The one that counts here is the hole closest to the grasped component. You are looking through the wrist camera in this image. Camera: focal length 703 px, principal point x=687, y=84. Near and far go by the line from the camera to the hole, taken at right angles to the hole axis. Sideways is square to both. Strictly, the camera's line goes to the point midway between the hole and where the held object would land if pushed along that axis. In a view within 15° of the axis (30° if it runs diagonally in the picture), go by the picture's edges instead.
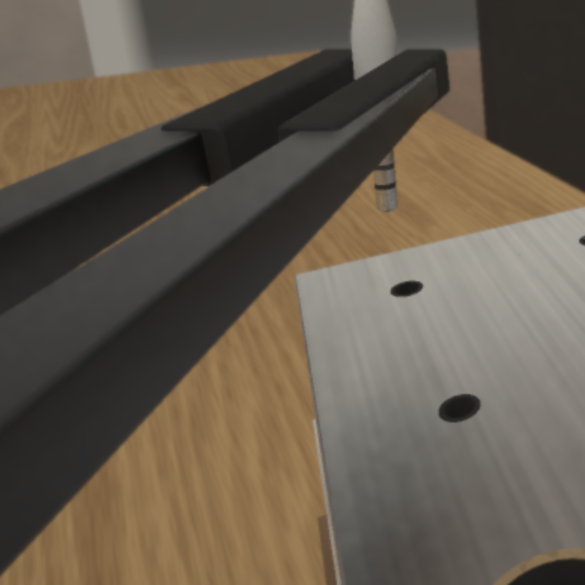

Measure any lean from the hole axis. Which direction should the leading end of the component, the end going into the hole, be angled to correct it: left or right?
right
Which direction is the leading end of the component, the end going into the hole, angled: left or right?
left
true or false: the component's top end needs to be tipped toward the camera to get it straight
true
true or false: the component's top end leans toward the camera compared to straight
false
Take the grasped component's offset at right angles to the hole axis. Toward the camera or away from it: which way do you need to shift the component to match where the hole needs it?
Away
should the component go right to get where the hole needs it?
yes
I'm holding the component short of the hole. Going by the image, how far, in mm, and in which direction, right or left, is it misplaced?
1.8 mm, left
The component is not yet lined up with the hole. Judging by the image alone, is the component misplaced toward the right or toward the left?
Toward the left
